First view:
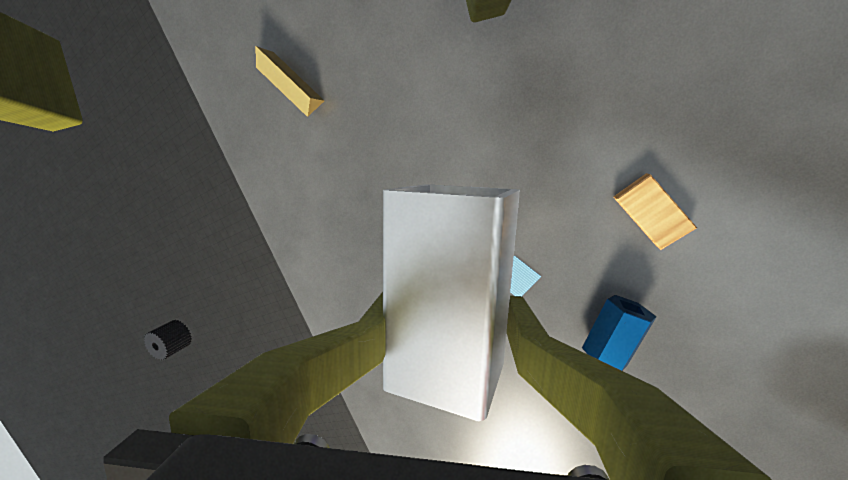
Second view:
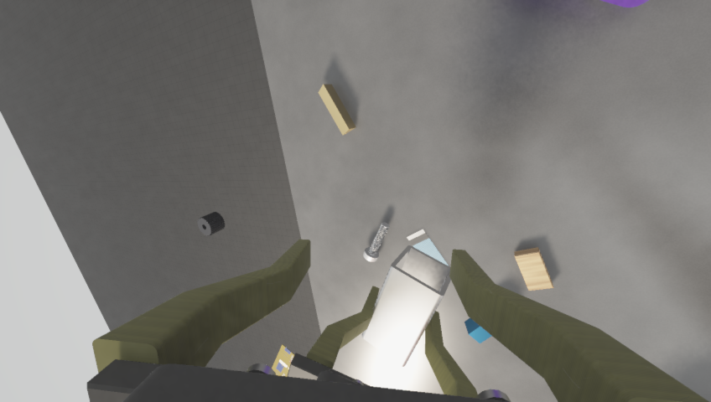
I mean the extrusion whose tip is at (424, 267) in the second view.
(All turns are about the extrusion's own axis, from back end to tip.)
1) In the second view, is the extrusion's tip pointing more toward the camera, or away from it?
Toward
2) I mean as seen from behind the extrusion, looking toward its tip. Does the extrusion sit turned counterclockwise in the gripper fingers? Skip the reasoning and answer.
Yes
